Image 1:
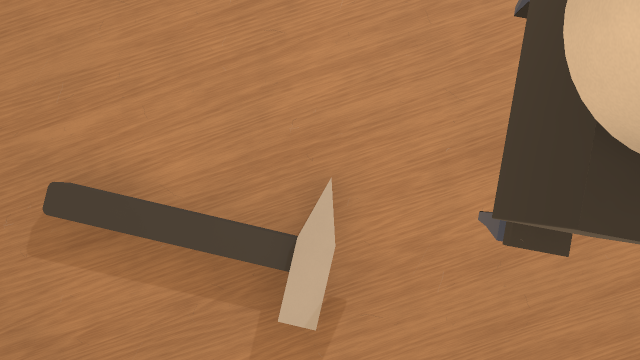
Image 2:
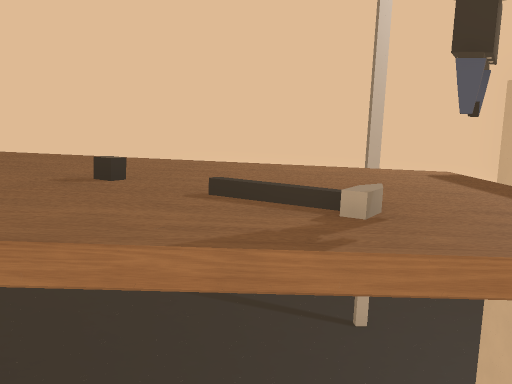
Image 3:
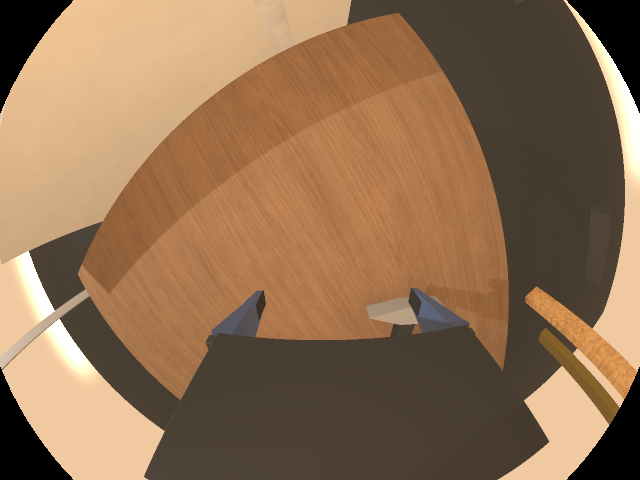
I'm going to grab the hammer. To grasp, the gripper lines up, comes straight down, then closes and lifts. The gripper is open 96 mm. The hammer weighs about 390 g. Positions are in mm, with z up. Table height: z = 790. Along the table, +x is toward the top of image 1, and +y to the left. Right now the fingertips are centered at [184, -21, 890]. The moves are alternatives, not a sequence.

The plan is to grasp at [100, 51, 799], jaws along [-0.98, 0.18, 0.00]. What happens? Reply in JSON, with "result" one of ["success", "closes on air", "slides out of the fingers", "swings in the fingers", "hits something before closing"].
{"result": "closes on air"}

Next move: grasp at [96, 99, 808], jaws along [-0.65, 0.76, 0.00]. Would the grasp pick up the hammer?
No

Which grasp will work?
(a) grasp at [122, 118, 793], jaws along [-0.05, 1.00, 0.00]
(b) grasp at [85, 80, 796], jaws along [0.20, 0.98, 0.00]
(b)
